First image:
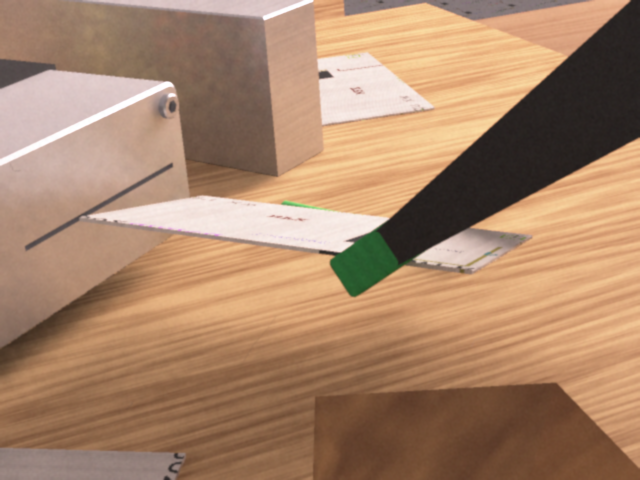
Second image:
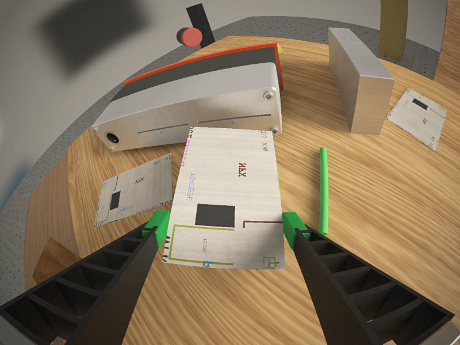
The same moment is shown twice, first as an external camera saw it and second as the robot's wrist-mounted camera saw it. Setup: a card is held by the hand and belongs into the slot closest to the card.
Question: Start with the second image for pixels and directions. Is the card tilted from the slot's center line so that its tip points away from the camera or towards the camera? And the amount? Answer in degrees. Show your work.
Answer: Tip at (231, 128)
50 mm back along its center line: (227, 196)
If it were straight, that would be at (216, 195)
The difference has a component of 1.6 px towards the camera
At about 0.92 px/mm, that's 1.6 / 0.92 = 1.7 mm
Its tail end leans asin(1.7 / 50) = 2° that way, so its tip points away from the camera
Answer: Away, 2°
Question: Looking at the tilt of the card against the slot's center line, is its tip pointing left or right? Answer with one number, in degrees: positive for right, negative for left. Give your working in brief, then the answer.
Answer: Tip at (231, 128)
50 mm back along its center line: (227, 196)
If it were straight, that would be at (216, 195)
The difference has a component of 11.2 px right
At about 1.98 px/mm, that's 11.2 / 1.98 = 5.7 mm
Its tail end leans asin(5.7 / 50) = 7° that way, so its tip points left
Answer: -7
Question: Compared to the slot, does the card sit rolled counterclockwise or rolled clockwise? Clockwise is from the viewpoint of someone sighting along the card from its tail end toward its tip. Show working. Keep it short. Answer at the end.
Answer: Across its tip, its midline runs from (192, 127) to (269, 131)
Matched to the slot, that would run from (195, 135) to (270, 122)
So it's rolled about 17° clockwise
Answer: Clockwise
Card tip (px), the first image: (146, 207)
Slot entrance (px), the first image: (105, 203)
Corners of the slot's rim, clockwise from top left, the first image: (27, 244), (170, 163), (171, 168), (28, 249)
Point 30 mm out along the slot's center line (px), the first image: (207, 221)
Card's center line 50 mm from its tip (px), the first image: (343, 232)
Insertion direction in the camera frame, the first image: [-0.87, -0.15, 0.47]
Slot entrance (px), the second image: (232, 118)
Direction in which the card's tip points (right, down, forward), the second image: [0.04, -0.81, 0.59]
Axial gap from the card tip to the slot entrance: 11.5 mm
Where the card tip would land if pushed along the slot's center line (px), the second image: (233, 118)
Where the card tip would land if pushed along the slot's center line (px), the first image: (108, 200)
